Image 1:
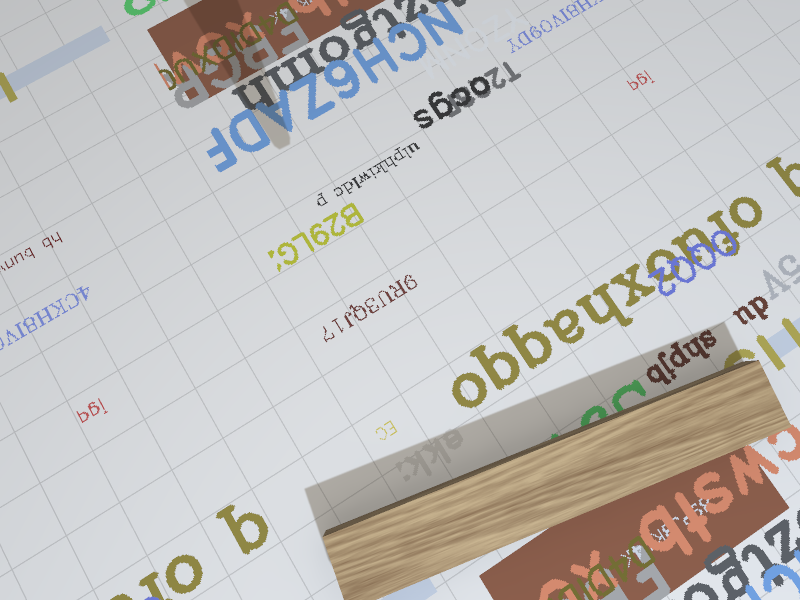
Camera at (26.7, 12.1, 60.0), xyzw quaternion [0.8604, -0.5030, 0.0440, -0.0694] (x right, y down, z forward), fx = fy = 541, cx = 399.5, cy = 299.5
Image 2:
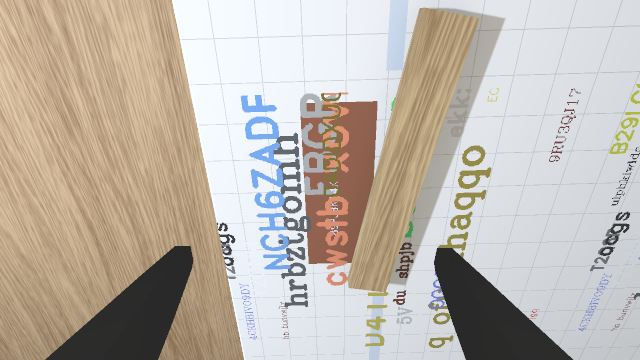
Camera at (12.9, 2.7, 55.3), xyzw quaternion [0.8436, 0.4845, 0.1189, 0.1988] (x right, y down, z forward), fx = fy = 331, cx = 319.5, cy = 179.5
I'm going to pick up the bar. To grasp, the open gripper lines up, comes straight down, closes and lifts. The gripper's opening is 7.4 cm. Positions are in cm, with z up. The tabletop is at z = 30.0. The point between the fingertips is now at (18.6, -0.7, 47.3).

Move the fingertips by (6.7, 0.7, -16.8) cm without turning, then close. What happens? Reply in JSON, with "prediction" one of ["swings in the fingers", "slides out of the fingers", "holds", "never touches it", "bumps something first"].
{"prediction": "bumps something first"}

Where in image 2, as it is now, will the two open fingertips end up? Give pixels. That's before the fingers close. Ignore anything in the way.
(319, 174) and (408, 175)

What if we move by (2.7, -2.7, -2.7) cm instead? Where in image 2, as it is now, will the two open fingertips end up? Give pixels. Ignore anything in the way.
(205, 280) and (378, 281)

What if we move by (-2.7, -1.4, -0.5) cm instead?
(100, 197) and (352, 199)

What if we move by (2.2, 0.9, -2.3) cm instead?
(266, 245) and (458, 247)

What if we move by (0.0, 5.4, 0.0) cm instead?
(348, 172) and (622, 175)

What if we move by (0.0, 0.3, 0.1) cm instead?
(197, 251) and (443, 253)
